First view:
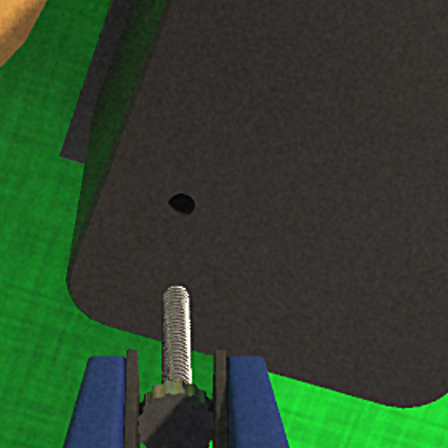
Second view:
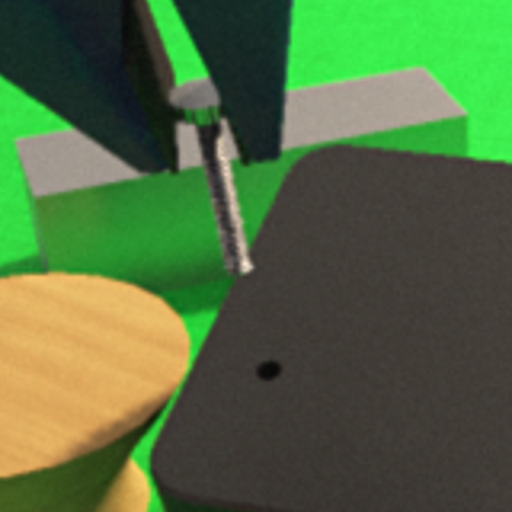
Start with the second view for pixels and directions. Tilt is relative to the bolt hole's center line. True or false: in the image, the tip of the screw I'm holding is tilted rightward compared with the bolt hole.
False

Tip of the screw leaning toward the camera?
Yes

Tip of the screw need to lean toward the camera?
No

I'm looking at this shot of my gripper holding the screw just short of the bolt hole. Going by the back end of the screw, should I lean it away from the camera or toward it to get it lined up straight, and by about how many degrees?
Toward the camera, 8°
